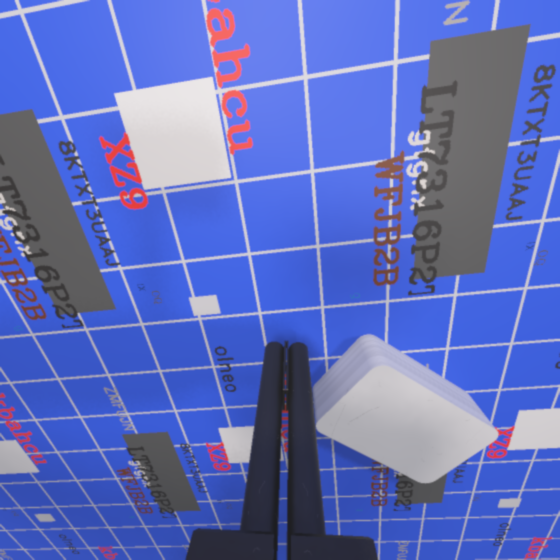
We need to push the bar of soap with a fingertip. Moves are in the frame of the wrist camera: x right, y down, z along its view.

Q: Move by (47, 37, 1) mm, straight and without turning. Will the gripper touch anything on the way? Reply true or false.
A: true

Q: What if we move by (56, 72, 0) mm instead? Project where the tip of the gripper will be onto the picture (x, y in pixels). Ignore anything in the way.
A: (386, 477)

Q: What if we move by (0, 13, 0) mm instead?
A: (286, 373)

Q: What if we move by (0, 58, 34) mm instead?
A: (285, 420)
